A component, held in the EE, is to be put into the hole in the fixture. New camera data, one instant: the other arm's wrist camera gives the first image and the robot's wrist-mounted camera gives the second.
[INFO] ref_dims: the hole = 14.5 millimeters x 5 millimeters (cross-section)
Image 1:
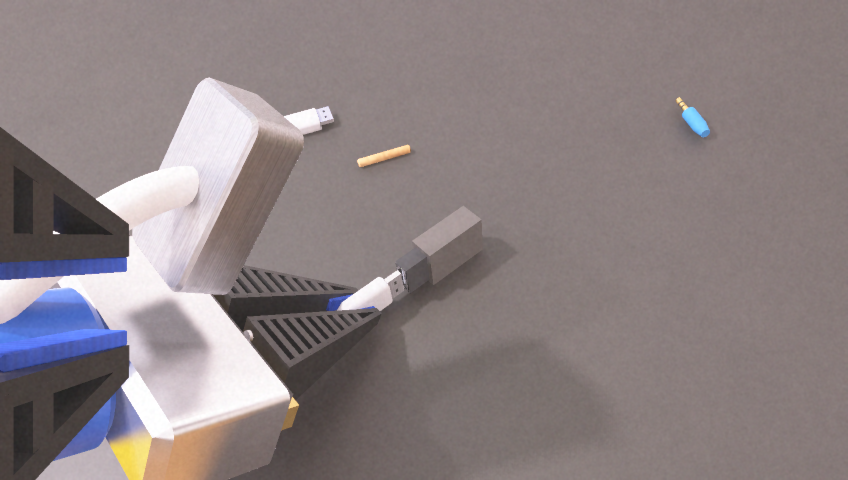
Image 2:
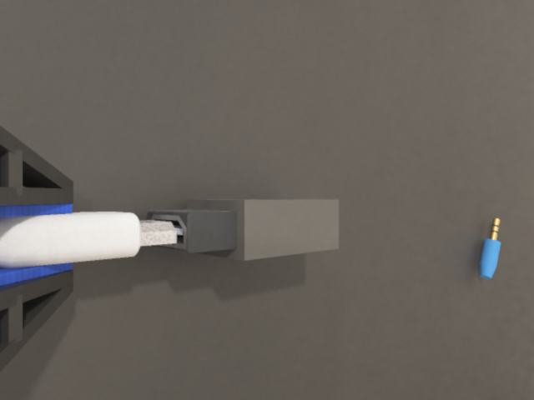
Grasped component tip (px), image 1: (400, 279)
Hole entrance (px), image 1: (402, 277)
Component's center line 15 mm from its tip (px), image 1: (376, 296)
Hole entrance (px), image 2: (166, 230)
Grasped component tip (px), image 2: (160, 230)
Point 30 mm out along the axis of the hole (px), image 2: (22, 239)
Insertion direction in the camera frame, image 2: [0.72, 0.00, 0.69]
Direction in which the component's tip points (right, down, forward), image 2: [0.72, 0.00, 0.69]
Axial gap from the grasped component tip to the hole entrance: 1.5 mm
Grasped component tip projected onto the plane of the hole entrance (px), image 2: (166, 230)
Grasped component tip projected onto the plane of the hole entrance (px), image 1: (402, 277)
